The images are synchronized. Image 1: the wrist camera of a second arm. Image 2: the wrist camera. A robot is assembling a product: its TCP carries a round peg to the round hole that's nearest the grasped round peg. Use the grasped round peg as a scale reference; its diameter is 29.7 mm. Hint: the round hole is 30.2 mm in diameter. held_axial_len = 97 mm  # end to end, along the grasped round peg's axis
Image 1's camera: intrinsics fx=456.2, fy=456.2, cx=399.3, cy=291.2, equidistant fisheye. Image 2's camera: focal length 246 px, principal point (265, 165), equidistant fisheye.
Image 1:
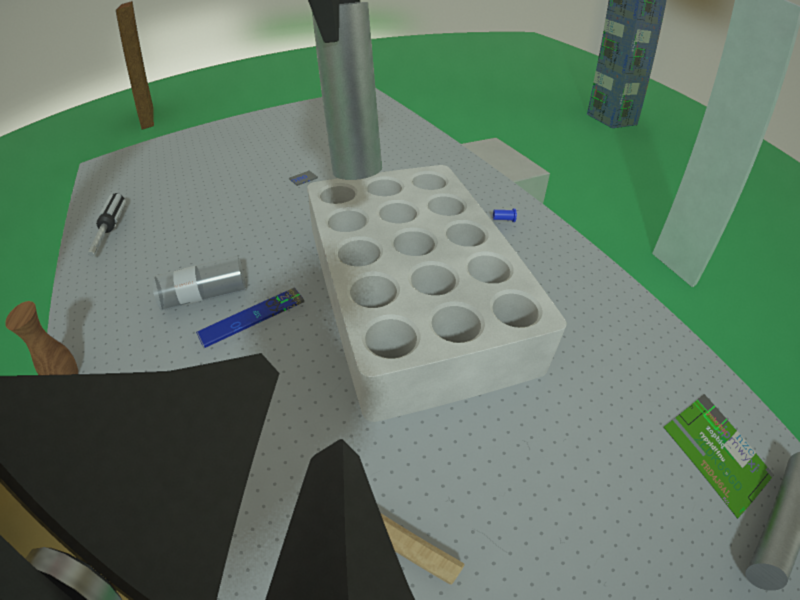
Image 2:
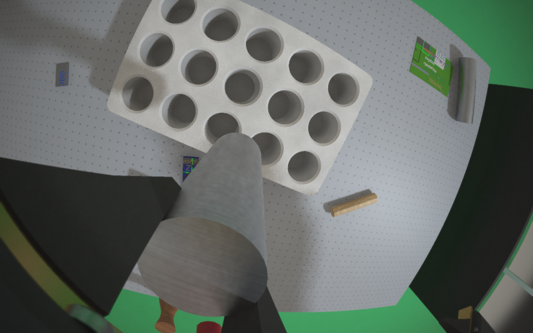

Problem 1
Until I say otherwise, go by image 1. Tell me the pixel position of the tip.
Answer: (357, 169)
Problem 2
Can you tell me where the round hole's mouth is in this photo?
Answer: (358, 250)
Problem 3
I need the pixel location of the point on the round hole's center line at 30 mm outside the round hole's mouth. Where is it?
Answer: (357, 215)
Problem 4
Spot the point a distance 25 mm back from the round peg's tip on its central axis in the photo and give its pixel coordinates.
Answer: (352, 130)
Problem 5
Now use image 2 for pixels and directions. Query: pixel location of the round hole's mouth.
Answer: (221, 130)
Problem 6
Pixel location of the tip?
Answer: (235, 157)
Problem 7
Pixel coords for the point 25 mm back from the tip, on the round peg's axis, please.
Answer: (231, 171)
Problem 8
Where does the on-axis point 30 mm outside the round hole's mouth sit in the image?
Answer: (220, 136)
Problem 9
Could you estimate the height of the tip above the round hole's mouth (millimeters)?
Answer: 70.1
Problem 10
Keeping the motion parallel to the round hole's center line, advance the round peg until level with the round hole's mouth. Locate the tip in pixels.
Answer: (232, 136)
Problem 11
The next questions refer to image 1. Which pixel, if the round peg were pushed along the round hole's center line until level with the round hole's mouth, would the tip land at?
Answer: (361, 260)
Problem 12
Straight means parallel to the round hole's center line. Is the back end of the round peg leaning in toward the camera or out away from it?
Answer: away
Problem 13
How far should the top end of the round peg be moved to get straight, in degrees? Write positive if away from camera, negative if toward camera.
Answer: -6°
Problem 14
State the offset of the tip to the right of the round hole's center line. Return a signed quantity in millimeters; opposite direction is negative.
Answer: +1.3
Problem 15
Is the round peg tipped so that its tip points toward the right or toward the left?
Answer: Its tip points toward the right.
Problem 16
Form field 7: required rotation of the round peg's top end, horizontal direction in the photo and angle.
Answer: Right, 4°
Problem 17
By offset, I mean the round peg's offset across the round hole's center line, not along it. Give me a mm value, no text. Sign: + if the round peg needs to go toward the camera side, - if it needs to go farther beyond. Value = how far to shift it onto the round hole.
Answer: -10.7
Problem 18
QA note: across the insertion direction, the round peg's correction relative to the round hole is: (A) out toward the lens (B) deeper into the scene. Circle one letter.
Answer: B
